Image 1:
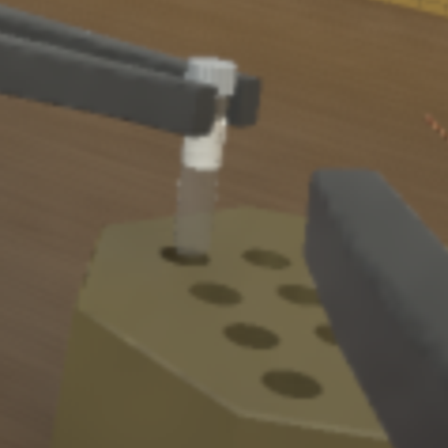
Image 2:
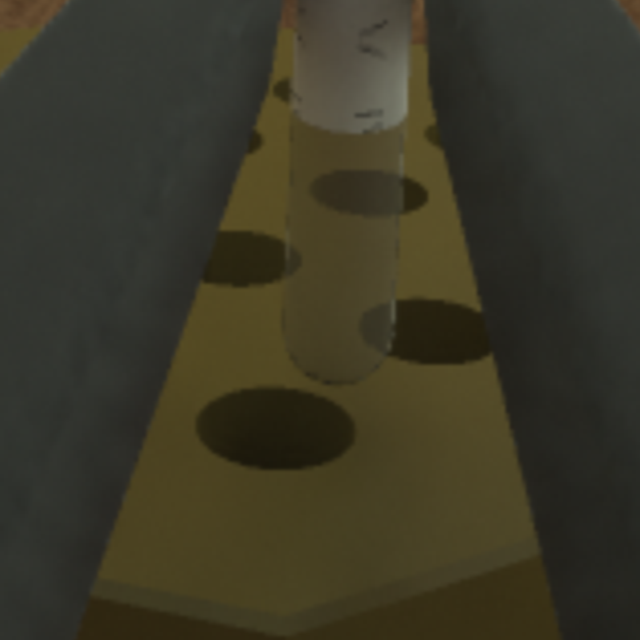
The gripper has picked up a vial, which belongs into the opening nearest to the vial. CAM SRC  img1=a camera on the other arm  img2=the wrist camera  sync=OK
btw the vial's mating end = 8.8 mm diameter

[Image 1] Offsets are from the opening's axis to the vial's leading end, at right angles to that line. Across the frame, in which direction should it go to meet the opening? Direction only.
left
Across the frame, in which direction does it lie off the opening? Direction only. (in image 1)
right
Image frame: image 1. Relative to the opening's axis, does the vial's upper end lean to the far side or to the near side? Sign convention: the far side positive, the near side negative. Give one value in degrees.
+2
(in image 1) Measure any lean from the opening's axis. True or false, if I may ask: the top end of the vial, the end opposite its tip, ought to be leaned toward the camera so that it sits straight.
True
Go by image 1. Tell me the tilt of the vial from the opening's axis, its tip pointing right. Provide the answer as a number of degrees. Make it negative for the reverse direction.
+4
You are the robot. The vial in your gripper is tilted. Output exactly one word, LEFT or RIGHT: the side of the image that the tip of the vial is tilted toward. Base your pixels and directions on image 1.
RIGHT
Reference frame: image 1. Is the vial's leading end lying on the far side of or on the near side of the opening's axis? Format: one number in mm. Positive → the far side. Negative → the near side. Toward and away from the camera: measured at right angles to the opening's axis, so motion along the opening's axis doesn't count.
-6
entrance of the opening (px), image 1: [184, 256]
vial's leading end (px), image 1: [189, 257]
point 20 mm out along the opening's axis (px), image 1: [199, 177]
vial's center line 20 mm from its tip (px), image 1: [199, 174]
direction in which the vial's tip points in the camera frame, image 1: [-0.09, 0.98, 0.15]
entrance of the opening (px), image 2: [275, 427]
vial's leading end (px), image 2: [335, 376]
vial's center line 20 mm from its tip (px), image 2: [347, 138]
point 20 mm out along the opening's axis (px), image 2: [287, 175]
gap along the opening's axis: 2 mm
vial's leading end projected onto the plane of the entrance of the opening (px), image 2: [334, 403]
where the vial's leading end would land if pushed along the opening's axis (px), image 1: [187, 266]
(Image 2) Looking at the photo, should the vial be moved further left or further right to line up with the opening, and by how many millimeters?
Further left, 4 mm
